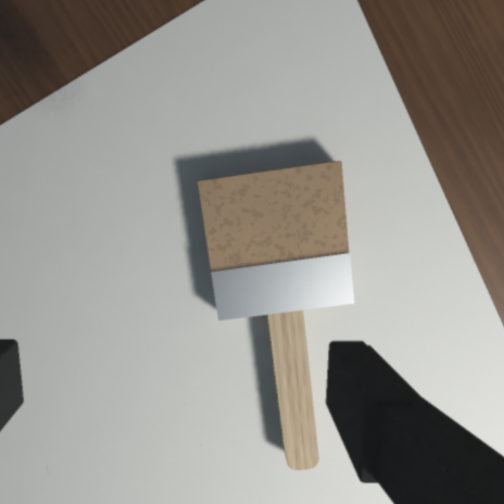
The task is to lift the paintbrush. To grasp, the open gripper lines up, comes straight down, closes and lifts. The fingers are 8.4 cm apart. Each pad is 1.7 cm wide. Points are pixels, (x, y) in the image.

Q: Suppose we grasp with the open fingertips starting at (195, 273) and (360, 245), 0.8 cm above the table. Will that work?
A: Yes.
